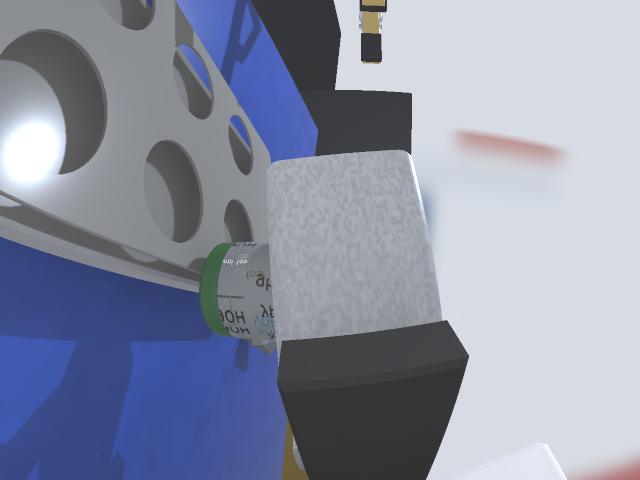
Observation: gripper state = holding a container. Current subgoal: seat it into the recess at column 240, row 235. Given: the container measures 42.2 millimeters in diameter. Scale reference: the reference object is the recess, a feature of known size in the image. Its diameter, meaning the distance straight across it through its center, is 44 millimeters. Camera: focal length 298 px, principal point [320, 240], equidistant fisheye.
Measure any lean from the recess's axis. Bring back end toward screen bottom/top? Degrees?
Toward screen top, 7°
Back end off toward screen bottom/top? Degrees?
Toward screen bottom, 7°
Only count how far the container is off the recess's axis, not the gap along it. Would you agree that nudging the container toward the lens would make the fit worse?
Yes
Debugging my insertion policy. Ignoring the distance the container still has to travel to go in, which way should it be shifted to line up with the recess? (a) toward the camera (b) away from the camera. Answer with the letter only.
b
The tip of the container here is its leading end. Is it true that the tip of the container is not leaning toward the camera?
Yes
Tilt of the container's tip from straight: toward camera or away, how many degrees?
Away, 2°
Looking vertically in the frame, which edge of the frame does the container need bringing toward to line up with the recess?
The top edge
